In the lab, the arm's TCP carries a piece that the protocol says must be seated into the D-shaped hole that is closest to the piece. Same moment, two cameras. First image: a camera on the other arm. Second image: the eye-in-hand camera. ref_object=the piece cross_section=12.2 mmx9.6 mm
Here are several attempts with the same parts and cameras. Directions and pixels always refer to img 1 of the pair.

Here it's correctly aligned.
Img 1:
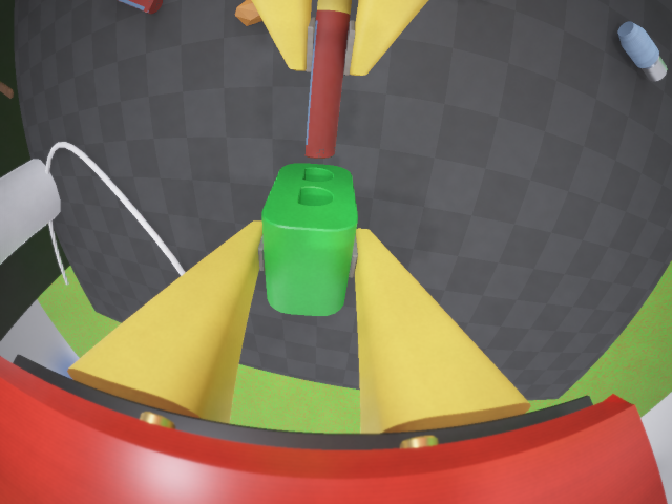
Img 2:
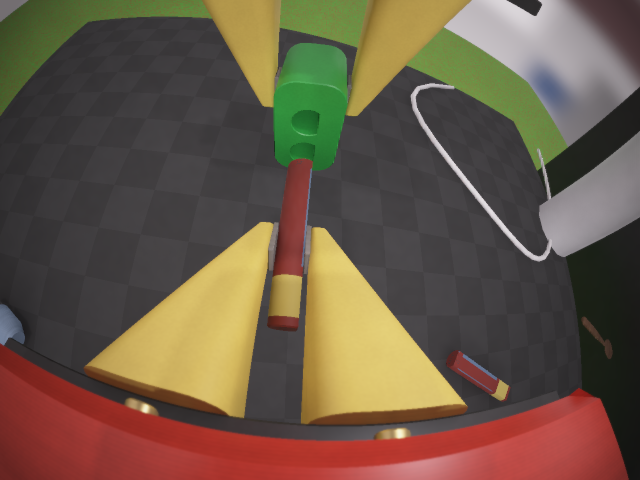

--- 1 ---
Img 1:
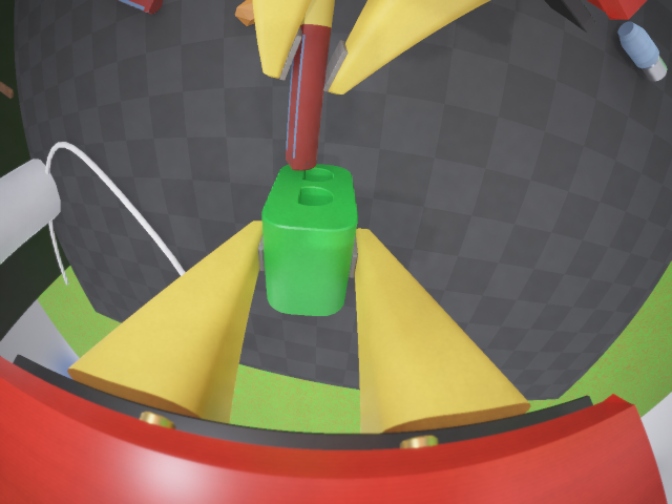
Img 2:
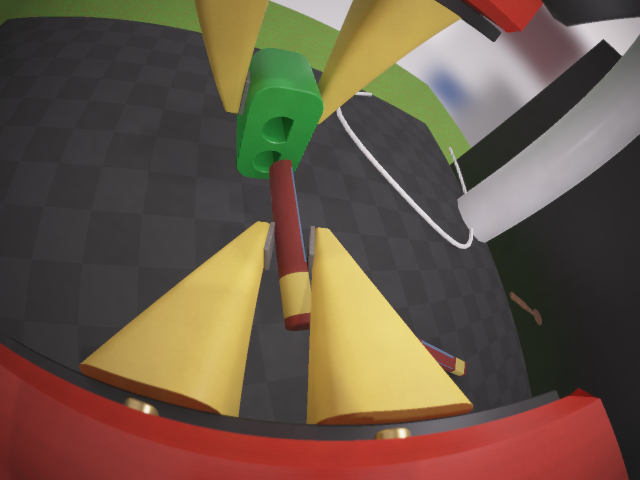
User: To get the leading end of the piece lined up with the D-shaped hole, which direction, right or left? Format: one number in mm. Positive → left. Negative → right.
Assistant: -6.0
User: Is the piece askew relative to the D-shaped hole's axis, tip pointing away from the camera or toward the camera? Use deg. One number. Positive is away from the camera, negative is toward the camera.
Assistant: 0
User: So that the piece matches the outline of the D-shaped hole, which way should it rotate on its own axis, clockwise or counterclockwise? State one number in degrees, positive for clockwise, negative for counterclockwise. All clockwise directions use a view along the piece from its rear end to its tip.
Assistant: +21
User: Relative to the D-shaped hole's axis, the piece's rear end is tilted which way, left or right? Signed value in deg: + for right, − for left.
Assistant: +1
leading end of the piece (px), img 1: [298, 164]
